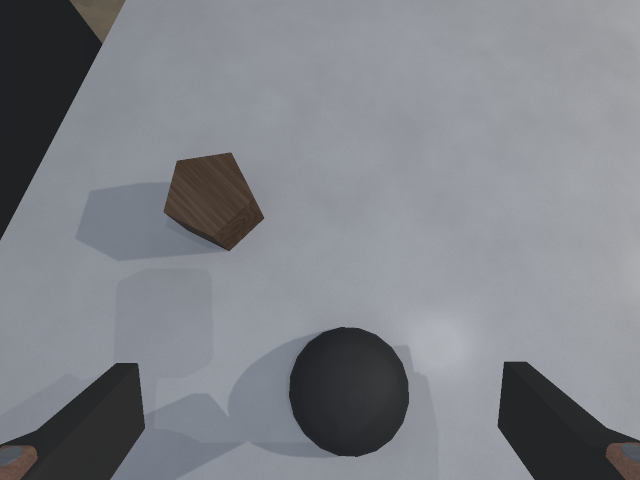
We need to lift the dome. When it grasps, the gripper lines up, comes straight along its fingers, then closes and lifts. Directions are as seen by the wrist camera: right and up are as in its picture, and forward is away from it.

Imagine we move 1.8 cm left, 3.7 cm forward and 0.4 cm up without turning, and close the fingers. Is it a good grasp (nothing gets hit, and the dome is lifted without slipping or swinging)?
No.
